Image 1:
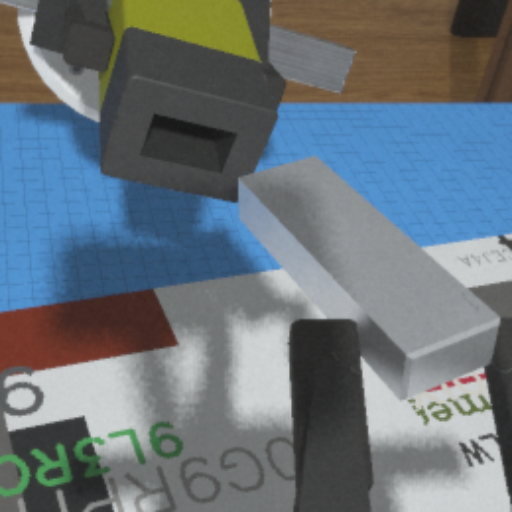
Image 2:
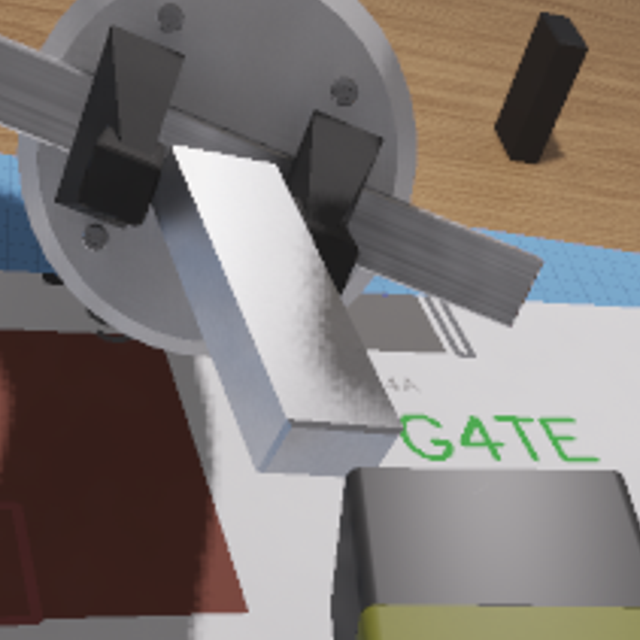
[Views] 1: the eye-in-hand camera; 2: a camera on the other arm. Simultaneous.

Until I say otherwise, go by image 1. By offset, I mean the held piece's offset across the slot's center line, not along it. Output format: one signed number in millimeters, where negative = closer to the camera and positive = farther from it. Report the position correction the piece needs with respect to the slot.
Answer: -5.3
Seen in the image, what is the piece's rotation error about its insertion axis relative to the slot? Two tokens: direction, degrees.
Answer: anticlockwise 20
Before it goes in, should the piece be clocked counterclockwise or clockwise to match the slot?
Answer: clockwise
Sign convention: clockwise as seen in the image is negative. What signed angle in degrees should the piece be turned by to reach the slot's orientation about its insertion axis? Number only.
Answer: -20
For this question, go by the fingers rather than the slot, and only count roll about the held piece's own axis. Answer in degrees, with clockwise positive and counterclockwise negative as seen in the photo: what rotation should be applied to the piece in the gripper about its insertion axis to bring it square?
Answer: +2°
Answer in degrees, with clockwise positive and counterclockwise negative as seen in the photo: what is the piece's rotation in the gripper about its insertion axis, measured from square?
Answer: -2°
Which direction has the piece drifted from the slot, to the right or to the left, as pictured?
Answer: It has drifted to the right.
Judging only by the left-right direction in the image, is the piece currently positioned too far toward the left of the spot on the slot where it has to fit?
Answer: No
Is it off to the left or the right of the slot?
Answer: right
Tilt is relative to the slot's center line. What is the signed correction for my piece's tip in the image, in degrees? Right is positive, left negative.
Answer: 19°
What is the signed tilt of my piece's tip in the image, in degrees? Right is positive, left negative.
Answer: -19°
